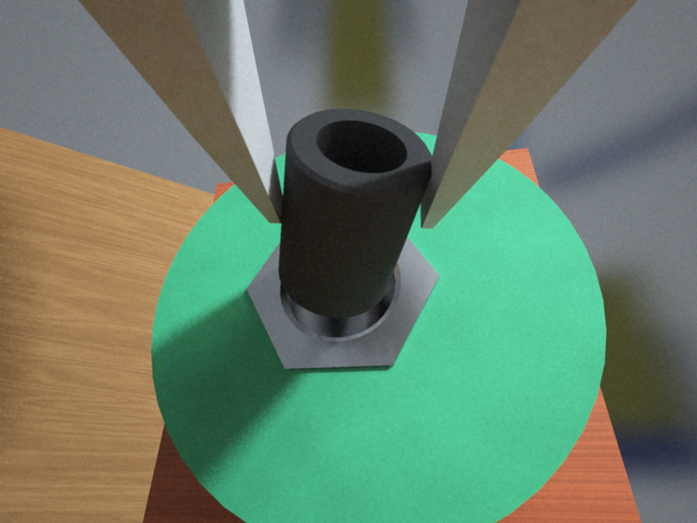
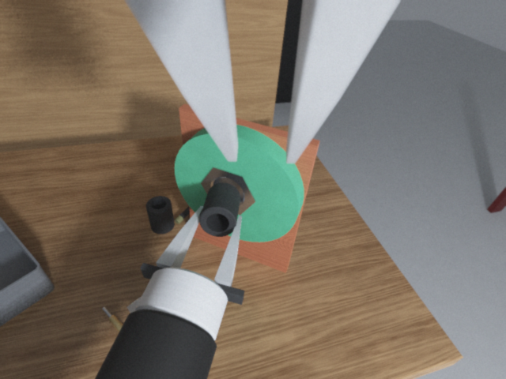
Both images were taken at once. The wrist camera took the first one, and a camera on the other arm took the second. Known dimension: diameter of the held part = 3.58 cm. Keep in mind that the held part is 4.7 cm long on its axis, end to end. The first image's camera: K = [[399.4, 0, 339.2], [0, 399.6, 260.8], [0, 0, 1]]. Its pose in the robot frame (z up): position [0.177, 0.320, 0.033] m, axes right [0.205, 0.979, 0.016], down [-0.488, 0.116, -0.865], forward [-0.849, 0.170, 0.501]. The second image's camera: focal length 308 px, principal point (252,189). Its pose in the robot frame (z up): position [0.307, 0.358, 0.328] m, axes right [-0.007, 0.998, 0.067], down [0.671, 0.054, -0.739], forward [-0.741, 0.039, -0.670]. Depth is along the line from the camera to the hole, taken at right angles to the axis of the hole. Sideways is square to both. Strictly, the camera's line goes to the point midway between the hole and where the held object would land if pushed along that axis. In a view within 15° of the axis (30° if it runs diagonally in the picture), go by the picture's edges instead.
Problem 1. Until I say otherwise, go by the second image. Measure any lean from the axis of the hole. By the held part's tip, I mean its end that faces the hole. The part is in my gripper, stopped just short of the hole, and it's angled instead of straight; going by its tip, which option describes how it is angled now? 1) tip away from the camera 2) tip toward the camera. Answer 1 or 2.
1

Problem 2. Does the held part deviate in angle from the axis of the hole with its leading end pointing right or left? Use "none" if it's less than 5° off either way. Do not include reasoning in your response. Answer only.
Left

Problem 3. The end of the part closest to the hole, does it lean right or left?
It leans left.
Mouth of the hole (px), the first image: (339,282)
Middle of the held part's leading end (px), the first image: (334,271)
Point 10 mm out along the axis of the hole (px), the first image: (333,268)
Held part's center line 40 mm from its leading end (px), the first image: (356,169)
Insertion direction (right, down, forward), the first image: [0.18, 0.50, 0.85]
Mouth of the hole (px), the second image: (227,192)
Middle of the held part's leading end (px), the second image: (224,196)
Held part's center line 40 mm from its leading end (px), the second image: (218,218)
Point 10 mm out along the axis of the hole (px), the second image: (223,198)
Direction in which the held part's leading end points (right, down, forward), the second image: [0.05, -0.51, 0.86]
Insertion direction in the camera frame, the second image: [0.38, -0.60, 0.70]
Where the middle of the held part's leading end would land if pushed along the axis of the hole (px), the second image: (227,192)
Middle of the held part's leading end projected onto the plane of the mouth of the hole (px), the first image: (338,282)

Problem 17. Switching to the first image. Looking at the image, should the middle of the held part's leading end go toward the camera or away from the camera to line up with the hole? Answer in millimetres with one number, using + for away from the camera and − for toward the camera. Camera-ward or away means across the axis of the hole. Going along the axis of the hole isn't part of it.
0
